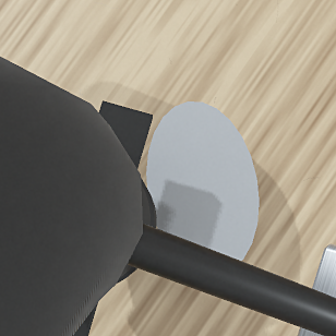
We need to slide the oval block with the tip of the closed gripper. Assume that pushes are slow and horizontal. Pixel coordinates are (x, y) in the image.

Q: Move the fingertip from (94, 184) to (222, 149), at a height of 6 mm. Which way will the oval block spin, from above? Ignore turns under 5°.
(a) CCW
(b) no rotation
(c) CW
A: c
